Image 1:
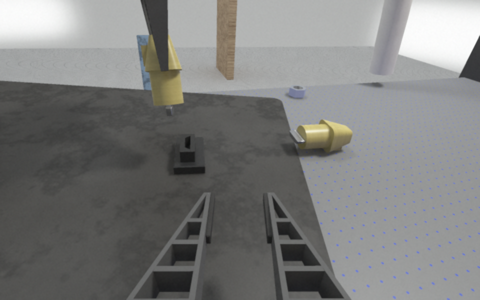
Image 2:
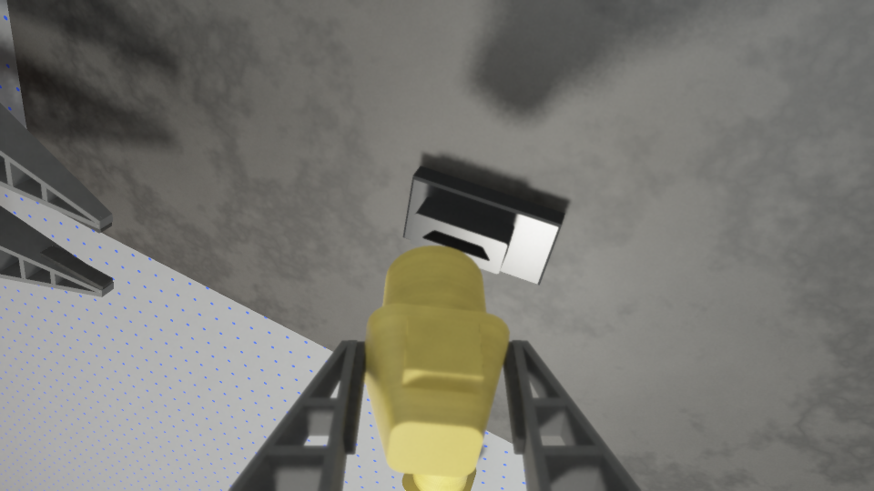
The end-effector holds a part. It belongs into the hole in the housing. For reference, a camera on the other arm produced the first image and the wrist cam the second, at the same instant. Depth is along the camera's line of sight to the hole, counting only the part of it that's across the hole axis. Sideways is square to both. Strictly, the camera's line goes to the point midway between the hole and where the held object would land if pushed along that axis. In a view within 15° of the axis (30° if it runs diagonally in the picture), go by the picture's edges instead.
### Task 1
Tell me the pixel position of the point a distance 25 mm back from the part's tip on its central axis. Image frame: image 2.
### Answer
[434, 317]
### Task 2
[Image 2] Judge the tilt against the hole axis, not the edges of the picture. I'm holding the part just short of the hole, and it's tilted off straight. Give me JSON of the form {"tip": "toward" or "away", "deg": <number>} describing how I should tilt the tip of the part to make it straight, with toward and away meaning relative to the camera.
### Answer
{"tip": "toward", "deg": 9}
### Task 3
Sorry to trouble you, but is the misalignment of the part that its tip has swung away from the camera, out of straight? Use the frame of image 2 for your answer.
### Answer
Yes
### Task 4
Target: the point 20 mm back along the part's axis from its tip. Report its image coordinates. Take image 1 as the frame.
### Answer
[167, 92]
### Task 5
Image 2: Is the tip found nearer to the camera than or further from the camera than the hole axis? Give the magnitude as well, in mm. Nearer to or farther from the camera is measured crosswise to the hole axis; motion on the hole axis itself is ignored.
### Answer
14.0 mm nearer
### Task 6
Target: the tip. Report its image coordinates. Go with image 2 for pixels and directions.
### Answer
[434, 263]
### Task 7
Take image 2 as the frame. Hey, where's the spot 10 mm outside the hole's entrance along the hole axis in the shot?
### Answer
[448, 260]
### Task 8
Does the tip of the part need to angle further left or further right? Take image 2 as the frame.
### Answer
Further right
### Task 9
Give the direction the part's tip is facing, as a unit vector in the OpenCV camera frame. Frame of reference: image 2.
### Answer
[0.00, -0.57, 0.83]
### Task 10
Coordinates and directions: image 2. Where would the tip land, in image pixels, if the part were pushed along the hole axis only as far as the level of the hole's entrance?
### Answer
[463, 211]
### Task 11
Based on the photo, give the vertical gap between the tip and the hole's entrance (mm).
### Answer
30.6
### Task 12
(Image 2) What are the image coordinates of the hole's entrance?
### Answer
[457, 244]
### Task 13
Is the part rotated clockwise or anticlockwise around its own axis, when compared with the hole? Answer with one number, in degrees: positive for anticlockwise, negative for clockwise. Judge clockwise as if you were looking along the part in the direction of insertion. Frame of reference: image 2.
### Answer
+2
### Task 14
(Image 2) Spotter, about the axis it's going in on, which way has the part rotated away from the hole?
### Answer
Counterclockwise
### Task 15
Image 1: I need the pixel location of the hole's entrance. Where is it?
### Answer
[187, 142]
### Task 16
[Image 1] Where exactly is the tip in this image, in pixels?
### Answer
[170, 114]
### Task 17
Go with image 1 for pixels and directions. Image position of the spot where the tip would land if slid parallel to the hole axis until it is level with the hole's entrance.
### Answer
[172, 142]
